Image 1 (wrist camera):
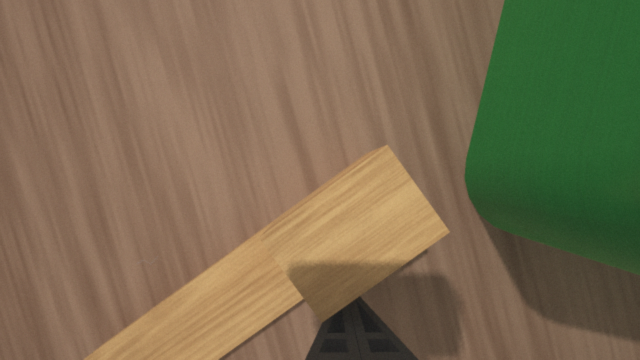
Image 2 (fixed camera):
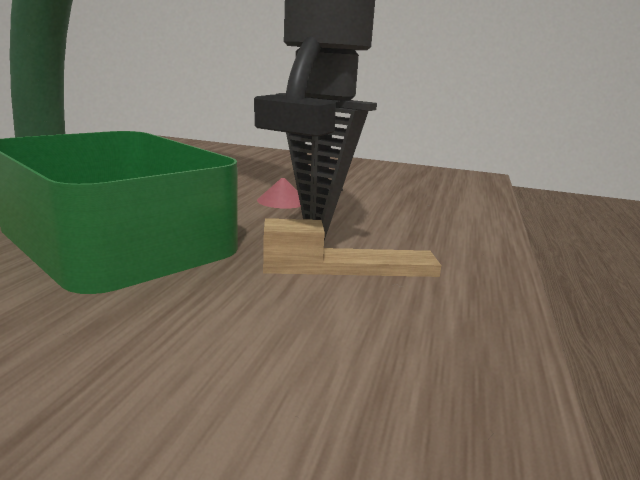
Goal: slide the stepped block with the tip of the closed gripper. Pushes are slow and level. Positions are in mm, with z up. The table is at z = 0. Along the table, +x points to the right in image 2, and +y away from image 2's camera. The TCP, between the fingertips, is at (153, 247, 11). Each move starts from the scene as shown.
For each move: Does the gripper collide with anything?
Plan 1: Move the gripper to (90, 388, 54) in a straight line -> No.
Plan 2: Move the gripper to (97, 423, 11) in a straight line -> Yes.
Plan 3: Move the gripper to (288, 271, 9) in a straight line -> No.
